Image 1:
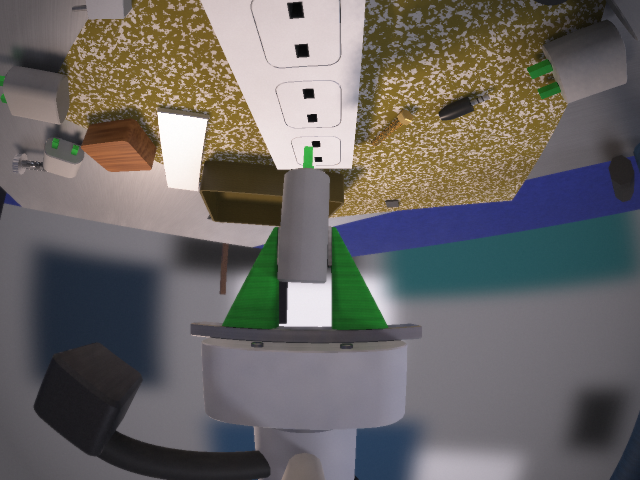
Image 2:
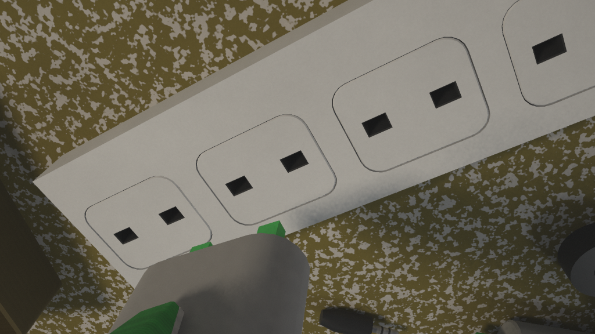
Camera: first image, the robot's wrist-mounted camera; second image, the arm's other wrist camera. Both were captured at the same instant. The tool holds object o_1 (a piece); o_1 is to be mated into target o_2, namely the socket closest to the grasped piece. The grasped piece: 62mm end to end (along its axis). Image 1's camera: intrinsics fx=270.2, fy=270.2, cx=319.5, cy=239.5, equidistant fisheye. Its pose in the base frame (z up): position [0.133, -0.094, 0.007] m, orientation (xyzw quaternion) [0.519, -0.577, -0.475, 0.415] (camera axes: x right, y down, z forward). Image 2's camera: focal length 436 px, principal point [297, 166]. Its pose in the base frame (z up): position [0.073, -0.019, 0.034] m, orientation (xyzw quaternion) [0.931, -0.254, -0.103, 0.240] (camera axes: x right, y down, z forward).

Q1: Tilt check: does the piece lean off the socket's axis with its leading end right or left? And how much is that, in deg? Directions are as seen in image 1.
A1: 1.2 degrees right
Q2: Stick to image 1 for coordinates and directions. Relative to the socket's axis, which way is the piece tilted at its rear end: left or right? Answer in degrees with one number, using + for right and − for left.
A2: -1.2
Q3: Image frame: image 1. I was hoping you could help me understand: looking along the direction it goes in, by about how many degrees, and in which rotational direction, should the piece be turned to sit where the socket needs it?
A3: 3.6° counterclockwise
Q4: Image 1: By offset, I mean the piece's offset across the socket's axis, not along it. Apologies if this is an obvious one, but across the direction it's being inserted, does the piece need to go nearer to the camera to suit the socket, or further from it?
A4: nearer
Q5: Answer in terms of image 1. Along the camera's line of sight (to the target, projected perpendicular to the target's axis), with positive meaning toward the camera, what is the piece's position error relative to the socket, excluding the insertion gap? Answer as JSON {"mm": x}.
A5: {"mm": -4.3}
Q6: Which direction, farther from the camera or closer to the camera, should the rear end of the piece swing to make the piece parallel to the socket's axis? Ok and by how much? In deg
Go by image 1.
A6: 2.6 degrees closer
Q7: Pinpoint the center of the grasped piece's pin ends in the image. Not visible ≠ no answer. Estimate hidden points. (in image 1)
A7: [309, 159]
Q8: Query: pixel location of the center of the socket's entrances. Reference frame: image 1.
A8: [310, 106]
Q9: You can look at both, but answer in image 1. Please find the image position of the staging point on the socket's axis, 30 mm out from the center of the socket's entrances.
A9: [308, 151]
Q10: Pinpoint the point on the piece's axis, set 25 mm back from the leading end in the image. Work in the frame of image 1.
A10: [307, 205]
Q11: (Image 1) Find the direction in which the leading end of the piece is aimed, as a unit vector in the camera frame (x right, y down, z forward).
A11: [0.04, -0.99, 0.16]
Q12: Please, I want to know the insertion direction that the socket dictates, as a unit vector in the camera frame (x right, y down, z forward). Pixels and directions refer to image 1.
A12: [0.02, -0.98, 0.20]
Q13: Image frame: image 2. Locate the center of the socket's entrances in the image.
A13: [266, 174]
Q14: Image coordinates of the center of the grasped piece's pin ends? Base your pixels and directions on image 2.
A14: [237, 238]
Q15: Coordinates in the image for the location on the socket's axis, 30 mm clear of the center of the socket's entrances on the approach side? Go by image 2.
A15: [252, 228]
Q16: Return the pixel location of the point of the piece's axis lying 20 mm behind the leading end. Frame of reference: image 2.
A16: [218, 291]
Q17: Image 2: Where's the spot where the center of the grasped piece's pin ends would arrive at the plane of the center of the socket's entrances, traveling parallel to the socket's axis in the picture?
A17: [255, 179]
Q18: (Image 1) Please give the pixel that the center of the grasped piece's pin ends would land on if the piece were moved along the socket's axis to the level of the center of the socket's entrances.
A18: [311, 111]
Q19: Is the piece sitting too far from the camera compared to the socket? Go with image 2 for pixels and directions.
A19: Yes
